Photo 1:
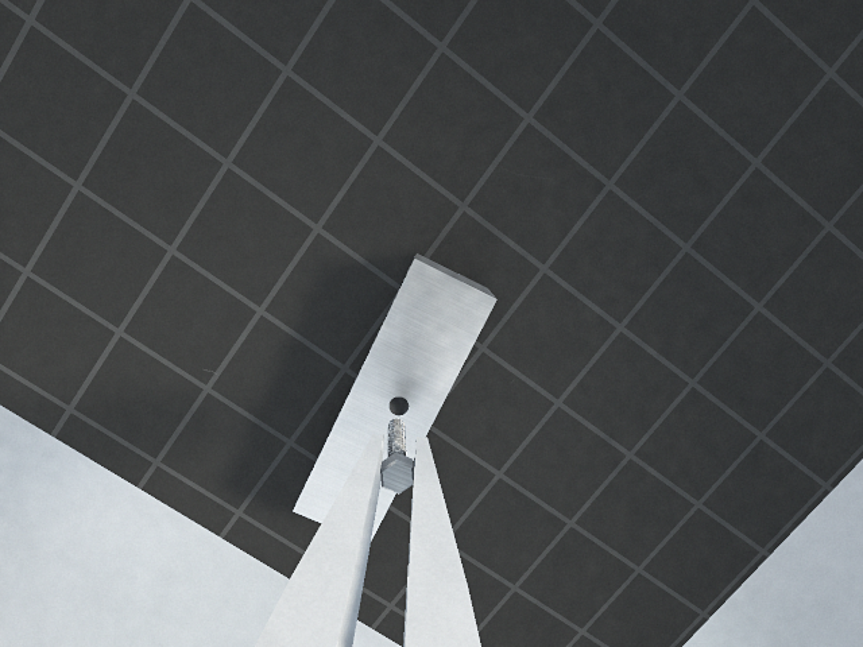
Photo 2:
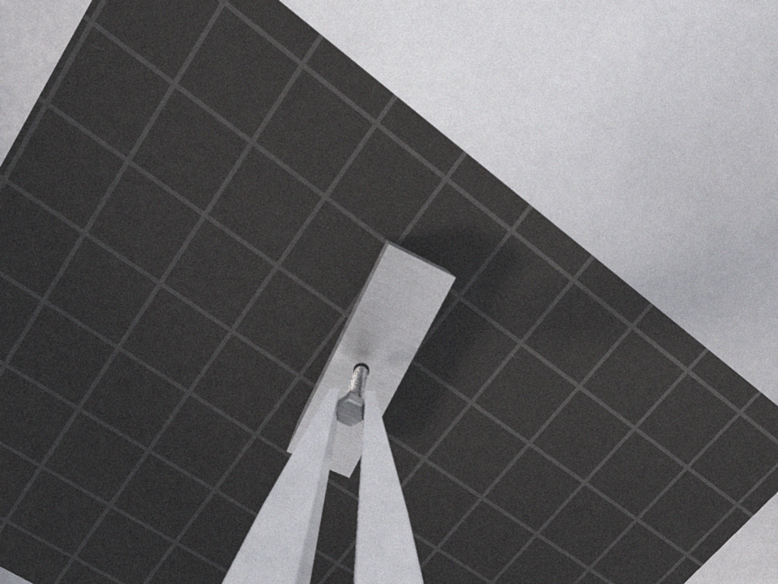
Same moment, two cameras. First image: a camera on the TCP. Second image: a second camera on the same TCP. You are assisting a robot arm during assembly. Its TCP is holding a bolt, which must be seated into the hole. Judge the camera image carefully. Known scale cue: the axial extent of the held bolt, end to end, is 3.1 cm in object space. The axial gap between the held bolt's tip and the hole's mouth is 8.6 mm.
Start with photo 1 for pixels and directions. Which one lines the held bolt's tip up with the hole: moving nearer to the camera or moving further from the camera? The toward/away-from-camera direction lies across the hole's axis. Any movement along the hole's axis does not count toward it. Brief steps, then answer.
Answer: Photo 1: tip at (396, 425), hole at (398, 406)
Photo 2: tip at (361, 372), hole at (361, 370)
Let g be the gap along the axis, d the offset away from photo 1's camera, and s the offset to the right in photo 1
s ≈ 0.2 mm
In photo 1 it looks 5.7 mm out along the axis: 0.37 g + 0.93 d = 5.7
In photo 2 it looks 0.7 mm out along the axis: 0.37 g - 0.93 d - 0.06 s = 0.7
Solving: g = 8.7 mm, d = 2.7 mm
Answer: Nearer
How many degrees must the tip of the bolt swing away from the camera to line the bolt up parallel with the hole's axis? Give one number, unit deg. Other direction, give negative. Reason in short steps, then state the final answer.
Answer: If it were straight, the bolt would be seen about 24° from end-on
It's seen about 23° from end-on
Its back end leans 24 - 23 = 1° nearer to the camera, so its tip points further from the camera
Answer: -1
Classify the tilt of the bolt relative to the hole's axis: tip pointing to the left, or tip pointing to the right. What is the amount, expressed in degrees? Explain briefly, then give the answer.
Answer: Tip at (396, 425)
30 mm back along its center line: (397, 476)
If it were straight, that would be at (388, 477)
The difference has a component of 9.1 px to the right
At about 4.24 px/mm, that's 9.1 / 4.24 = 2.1 mm
Its back end leans asin(2.1 / 30) = 4° that way, so its tip points to the left
Answer: Left, 4°
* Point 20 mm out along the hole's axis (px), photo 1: (394, 433)
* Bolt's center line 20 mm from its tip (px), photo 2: (354, 397)
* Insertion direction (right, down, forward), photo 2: [-0.03, -0.20, 0.98]
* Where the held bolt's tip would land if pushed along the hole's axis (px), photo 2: (361, 363)
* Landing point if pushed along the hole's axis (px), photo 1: (398, 414)
